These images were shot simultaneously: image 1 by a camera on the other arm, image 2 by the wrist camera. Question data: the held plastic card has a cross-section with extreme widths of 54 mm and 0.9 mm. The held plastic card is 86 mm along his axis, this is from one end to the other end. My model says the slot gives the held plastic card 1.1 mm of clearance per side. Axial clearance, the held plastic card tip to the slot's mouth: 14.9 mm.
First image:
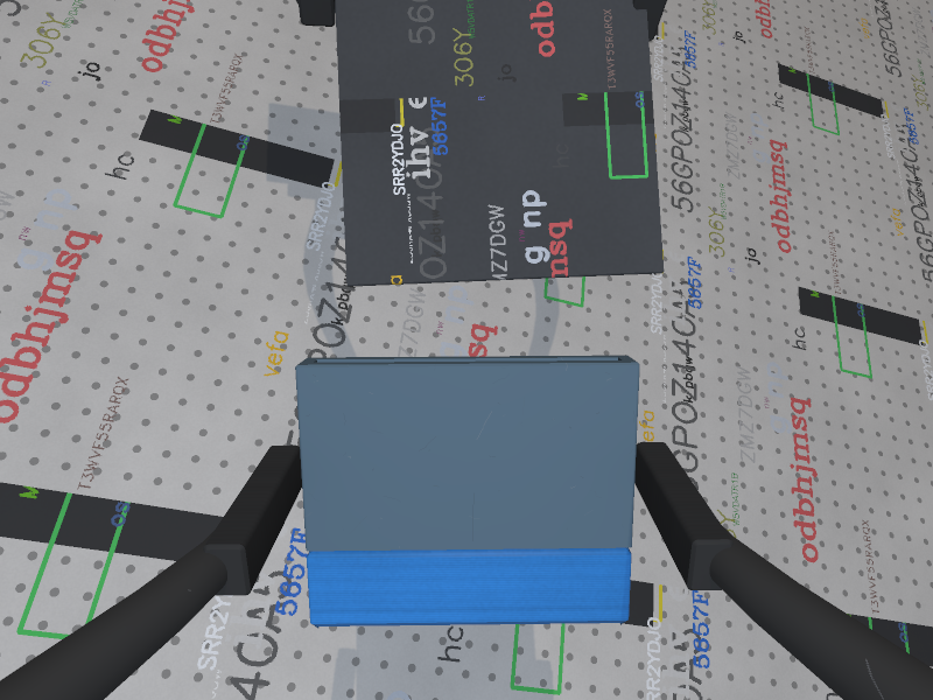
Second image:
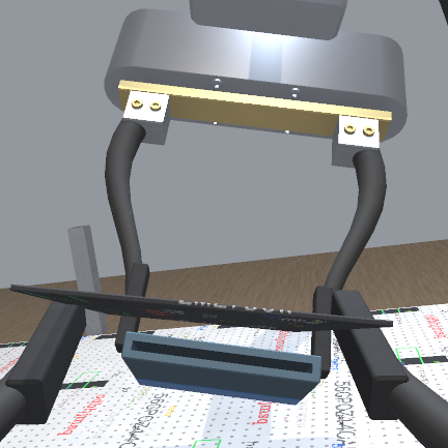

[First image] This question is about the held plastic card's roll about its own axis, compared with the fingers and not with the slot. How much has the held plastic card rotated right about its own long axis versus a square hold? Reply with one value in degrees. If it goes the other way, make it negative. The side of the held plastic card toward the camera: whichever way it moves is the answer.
-6
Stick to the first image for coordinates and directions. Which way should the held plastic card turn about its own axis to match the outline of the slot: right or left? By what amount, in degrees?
left, 2°
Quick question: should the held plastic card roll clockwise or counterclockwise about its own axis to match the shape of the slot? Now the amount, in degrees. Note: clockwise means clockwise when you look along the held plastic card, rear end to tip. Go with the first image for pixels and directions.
clockwise, 2°
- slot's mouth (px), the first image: (468, 359)
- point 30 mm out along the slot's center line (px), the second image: (224, 332)
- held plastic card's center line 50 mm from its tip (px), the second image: (202, 315)
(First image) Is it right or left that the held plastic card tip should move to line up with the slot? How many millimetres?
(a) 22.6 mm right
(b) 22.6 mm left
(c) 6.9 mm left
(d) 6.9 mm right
c
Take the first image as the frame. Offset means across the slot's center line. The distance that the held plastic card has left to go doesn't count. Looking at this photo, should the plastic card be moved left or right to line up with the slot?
It should be moved left.
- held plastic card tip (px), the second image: (202, 321)
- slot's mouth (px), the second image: (221, 356)
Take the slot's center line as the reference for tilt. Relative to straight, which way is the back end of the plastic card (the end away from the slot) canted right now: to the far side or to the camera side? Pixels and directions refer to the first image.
Far side
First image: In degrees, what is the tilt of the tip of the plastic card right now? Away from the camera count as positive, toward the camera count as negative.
-14°
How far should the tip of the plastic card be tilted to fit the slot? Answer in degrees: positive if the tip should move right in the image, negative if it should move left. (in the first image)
-3°
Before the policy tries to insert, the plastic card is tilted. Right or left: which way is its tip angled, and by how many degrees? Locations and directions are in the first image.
Right, 3 degrees
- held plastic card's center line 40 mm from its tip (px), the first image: (494, 50)
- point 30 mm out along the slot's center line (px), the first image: (466, 191)
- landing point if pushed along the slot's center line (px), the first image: (506, 365)
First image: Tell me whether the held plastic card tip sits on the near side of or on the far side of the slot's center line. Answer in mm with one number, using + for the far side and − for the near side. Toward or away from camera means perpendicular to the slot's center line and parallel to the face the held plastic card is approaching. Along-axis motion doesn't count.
-6.0
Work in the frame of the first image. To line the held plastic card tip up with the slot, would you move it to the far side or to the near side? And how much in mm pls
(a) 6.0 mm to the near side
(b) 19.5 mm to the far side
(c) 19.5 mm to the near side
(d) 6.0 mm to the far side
d
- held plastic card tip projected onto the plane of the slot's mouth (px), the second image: (202, 334)
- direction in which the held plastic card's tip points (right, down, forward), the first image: [0.05, 1.00, -0.05]
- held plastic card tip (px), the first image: (507, 279)
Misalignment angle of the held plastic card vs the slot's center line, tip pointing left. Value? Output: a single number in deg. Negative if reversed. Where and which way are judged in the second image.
+1
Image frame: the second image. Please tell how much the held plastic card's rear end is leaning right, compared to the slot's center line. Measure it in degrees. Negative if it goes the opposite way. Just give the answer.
+1
